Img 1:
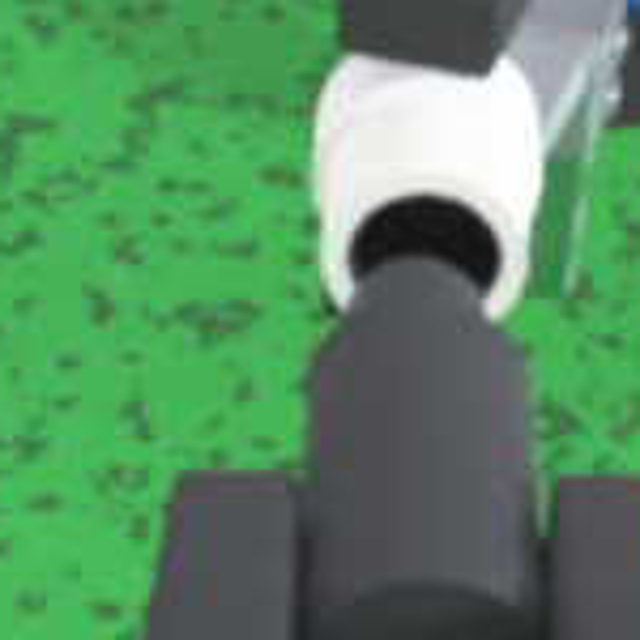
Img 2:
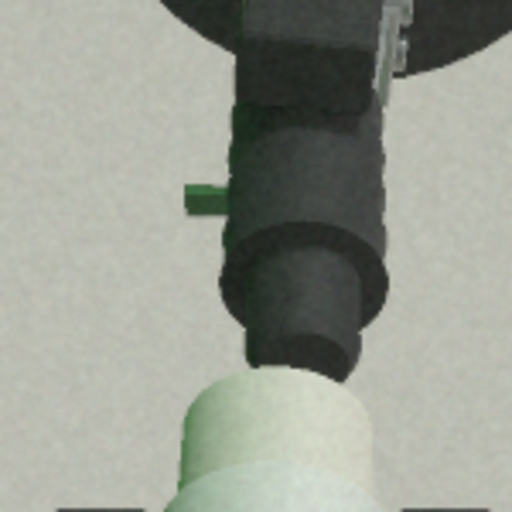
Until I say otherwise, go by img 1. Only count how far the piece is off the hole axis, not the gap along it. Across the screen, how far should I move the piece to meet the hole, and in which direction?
0.8 mm to the right
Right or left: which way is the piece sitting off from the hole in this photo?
left
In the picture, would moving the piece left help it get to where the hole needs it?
No
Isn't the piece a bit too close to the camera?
Yes
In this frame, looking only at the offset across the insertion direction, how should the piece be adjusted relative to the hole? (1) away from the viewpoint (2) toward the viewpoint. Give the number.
1
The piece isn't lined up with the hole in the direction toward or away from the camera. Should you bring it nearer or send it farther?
Farther
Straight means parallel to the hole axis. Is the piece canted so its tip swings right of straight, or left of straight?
Left
